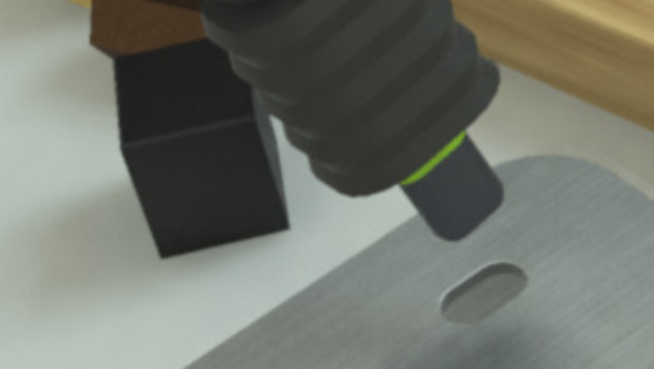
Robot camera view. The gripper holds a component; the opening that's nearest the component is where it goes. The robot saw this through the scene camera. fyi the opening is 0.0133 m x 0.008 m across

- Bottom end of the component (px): (473, 216)
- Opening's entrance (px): (483, 291)
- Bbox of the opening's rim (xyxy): [440, 261, 526, 322]
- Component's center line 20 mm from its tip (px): (397, 110)
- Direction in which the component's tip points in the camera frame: [0.43, 0.70, 0.58]
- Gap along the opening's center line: 13.5 mm
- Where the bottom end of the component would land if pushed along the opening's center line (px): (490, 285)
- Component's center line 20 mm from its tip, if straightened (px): (447, 106)
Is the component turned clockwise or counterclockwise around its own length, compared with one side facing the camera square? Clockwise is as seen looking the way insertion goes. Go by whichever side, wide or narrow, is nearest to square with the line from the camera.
Counterclockwise
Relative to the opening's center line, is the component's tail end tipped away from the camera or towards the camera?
Away
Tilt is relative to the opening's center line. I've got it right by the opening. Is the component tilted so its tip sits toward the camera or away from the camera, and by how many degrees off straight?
Tip toward the camera, 10°
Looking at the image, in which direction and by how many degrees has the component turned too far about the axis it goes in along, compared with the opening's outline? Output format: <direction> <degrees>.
clockwise 3
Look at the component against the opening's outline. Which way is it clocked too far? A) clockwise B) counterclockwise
A
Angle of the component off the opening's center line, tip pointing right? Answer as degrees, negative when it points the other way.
+19
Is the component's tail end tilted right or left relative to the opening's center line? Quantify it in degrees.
19° left
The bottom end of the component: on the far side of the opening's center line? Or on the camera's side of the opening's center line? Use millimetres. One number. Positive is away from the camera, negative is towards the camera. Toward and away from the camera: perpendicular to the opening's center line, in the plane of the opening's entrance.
+1.0
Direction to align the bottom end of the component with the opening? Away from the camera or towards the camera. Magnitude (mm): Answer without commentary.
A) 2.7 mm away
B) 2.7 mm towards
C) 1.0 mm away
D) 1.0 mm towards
D
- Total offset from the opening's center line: 1.5 mm
